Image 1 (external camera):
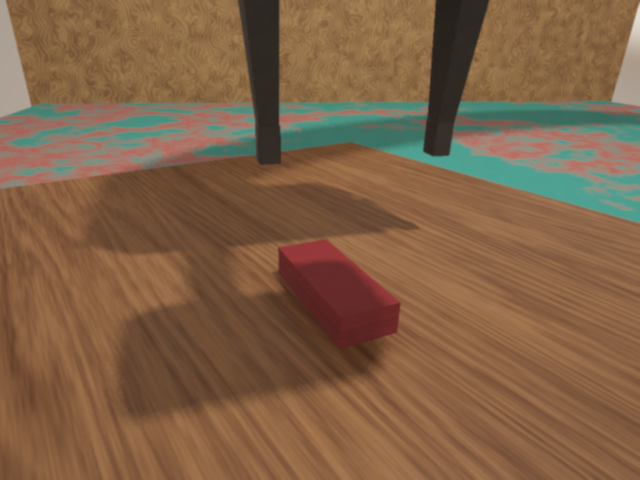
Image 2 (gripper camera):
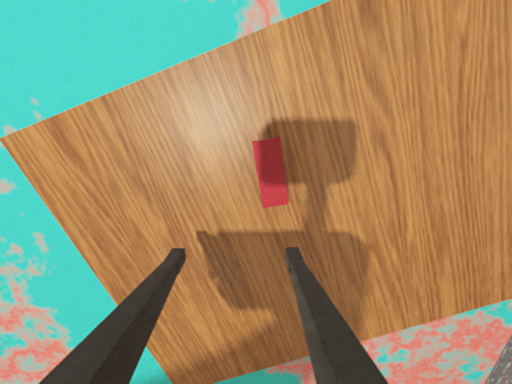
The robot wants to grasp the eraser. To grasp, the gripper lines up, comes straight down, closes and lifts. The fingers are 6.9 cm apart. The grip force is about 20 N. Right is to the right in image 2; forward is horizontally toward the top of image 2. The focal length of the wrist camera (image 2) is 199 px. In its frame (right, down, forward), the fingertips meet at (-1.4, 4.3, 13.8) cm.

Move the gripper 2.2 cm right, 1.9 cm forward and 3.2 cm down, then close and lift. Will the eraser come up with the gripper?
No

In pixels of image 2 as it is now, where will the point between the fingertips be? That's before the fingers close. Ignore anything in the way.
(264, 210)

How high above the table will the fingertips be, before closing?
0.6 cm

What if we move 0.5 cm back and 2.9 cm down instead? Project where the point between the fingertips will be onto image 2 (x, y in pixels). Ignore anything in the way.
(238, 239)

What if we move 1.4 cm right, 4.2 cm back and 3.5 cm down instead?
(255, 271)

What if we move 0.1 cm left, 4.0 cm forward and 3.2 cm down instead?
(235, 186)

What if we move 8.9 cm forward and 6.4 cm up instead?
(208, 98)

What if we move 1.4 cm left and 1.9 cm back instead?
(217, 277)

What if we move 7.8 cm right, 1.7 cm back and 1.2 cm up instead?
(351, 285)

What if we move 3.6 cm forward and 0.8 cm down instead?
(235, 201)
